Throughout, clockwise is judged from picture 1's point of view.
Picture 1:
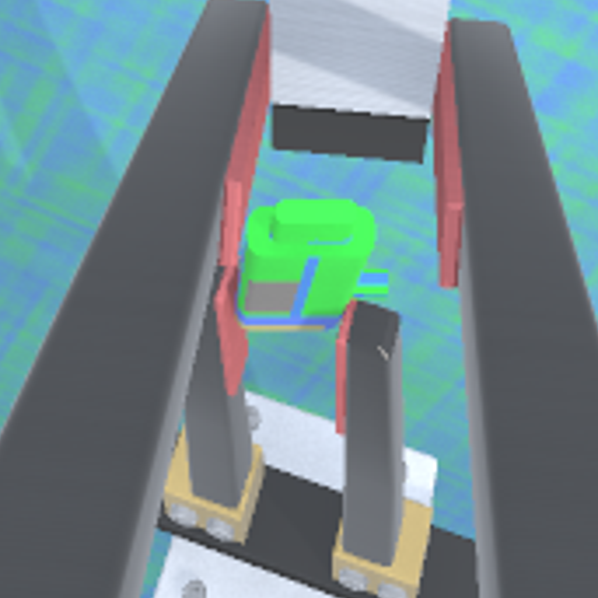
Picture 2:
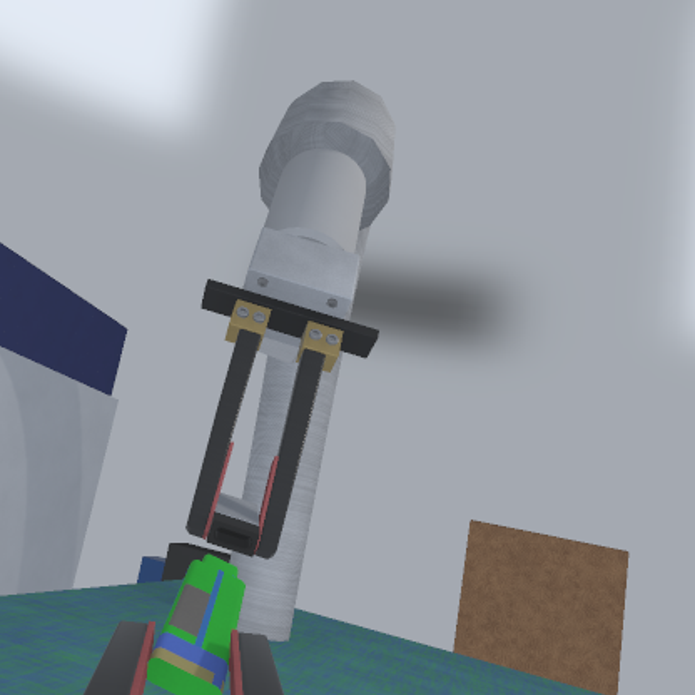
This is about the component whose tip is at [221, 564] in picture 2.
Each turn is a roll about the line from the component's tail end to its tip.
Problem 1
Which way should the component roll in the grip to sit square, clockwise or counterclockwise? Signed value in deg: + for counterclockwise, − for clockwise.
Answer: -17.5
